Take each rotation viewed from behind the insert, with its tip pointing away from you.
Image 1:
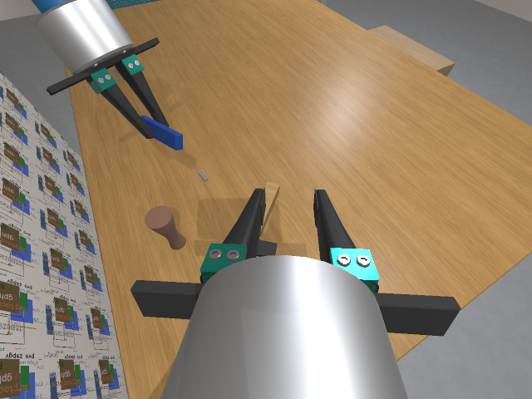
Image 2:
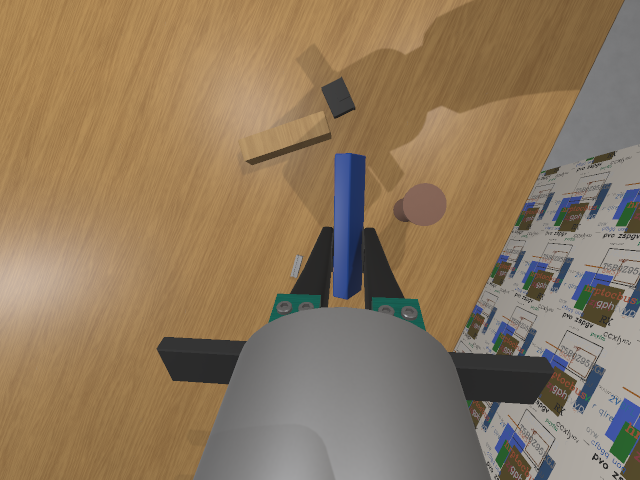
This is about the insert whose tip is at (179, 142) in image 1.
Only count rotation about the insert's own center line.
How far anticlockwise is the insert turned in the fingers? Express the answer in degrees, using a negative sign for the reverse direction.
27

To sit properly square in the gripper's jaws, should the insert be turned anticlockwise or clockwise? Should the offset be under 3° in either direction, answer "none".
Clockwise
